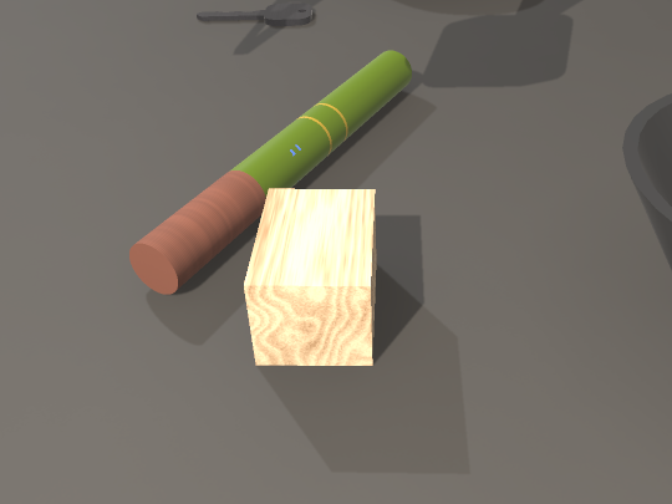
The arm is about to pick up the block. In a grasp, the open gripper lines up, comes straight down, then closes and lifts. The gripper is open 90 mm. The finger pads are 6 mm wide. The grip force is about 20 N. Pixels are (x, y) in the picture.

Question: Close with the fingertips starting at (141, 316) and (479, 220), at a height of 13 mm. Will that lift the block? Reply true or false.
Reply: true
